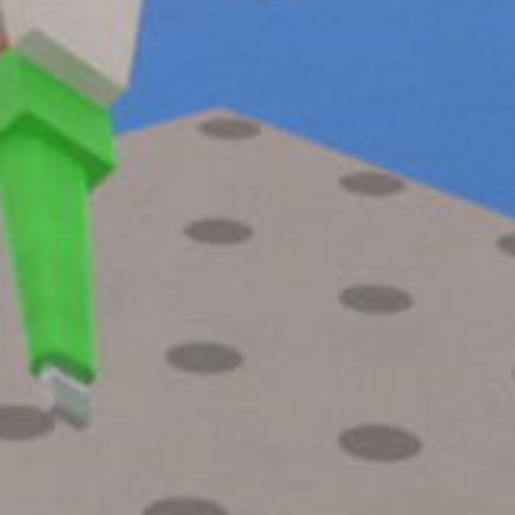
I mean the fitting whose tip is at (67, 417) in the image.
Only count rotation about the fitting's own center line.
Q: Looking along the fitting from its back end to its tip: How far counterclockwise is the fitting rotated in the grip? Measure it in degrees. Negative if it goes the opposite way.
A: 0
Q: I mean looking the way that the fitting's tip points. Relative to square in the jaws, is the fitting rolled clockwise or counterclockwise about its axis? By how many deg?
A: 0 degrees
